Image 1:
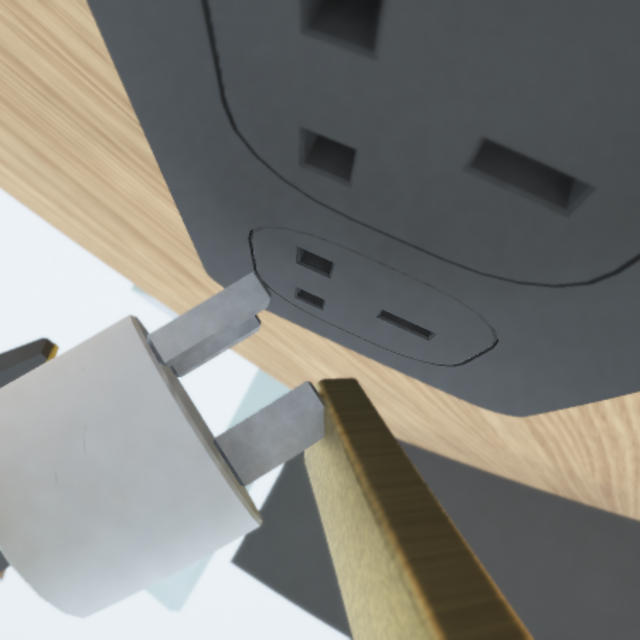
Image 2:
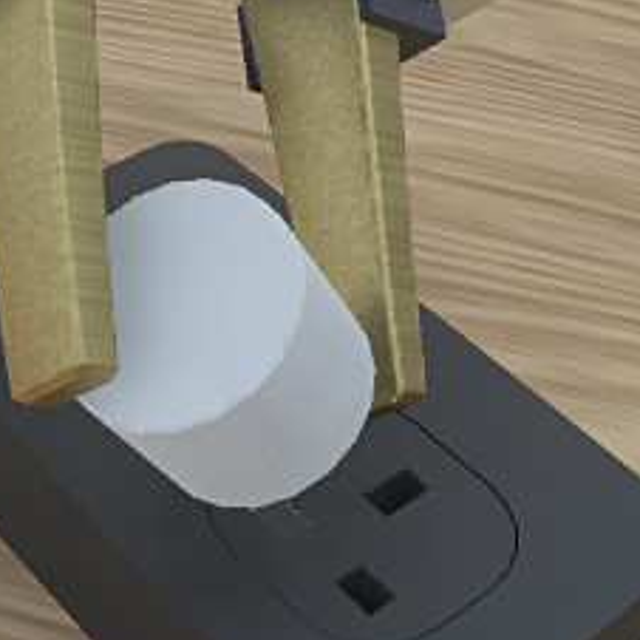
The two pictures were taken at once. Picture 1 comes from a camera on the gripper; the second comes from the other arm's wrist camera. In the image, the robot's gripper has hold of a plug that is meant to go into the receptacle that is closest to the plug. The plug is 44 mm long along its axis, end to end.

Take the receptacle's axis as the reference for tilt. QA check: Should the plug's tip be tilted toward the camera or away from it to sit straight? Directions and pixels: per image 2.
The tip should be tilted 21.7° toward the camera.

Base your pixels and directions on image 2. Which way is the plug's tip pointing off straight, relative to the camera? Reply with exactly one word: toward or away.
away

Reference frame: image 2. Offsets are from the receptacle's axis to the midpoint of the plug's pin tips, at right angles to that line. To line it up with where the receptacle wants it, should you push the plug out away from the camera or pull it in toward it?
Pull in

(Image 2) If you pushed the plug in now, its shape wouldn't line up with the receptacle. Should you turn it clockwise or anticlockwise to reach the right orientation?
Turn it anticlockwise.

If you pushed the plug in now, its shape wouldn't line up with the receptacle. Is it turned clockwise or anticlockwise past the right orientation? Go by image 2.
It's turned clockwise past it.

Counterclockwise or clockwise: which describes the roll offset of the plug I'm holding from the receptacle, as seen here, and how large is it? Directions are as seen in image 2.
Clockwise, 6.3°.

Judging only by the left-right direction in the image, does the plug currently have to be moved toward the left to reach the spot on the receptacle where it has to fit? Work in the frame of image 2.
No

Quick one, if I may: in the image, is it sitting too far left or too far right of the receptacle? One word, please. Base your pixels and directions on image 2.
left

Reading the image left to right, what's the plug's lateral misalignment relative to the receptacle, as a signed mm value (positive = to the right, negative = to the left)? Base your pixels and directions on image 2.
-11.9 mm

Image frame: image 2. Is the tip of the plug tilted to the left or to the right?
The tip is tilted to the right.

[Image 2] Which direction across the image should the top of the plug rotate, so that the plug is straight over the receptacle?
Right

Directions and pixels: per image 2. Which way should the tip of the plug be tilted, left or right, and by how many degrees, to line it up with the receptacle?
Left, 22.4 degrees
